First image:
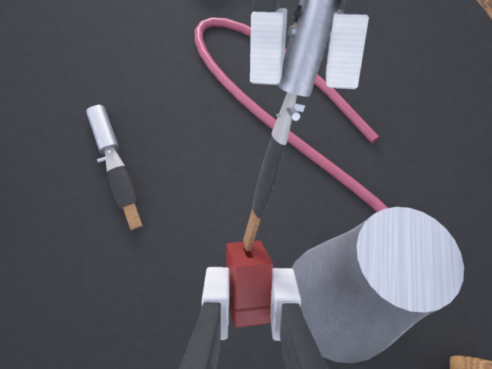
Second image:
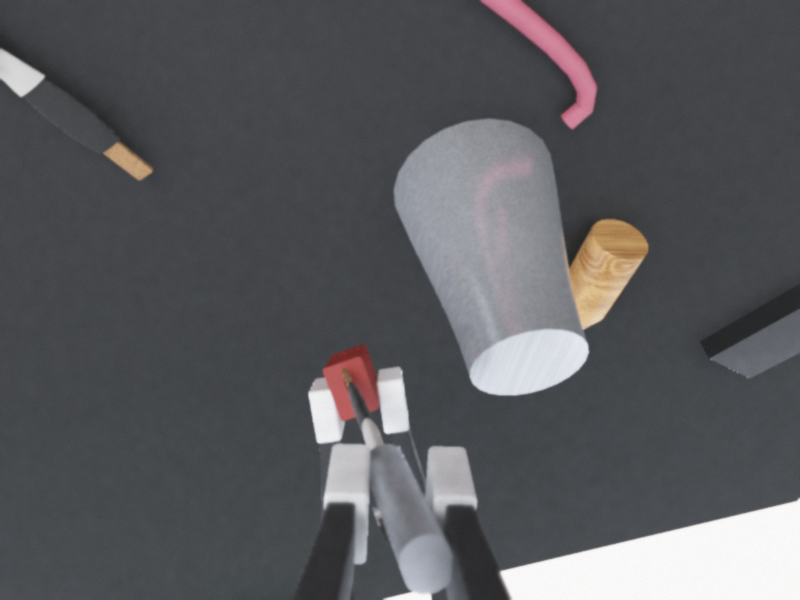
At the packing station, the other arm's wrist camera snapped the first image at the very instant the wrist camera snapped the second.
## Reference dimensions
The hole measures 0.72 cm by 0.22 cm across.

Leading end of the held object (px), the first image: [246, 245]
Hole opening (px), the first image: [248, 252]
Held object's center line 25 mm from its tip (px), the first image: [265, 184]
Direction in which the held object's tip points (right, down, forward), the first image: [-0.24, 0.87, 0.44]
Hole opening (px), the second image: [350, 389]
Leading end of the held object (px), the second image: [347, 377]
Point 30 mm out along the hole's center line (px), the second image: [341, 417]
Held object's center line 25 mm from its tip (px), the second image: [361, 410]
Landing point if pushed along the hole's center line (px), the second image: [347, 377]
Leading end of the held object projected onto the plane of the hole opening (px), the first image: [246, 247]
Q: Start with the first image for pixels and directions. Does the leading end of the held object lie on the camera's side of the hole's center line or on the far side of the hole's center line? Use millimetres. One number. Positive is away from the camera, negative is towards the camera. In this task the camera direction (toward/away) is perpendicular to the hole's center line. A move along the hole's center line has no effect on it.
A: 4.0
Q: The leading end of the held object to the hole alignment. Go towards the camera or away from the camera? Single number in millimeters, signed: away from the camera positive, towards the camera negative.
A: -4.0
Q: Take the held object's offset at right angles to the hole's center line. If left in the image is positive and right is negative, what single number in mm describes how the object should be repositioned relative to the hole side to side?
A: -0.6 mm
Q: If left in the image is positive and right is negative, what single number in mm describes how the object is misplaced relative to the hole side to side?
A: +0.6 mm
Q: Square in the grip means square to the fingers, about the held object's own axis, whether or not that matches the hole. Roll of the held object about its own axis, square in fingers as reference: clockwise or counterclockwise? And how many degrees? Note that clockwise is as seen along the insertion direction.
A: 19° counterclockwise
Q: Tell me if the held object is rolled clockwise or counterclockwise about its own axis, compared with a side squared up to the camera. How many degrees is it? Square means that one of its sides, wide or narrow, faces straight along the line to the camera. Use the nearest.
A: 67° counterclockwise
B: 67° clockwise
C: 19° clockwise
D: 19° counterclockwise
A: D
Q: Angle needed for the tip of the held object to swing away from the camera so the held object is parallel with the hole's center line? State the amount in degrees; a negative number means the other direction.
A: -10
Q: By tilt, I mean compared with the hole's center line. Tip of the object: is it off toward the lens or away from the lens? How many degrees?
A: Away from the lens, 10°
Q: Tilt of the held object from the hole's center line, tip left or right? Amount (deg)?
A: 13° left
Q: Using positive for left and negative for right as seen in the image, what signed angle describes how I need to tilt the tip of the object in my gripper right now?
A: -13°
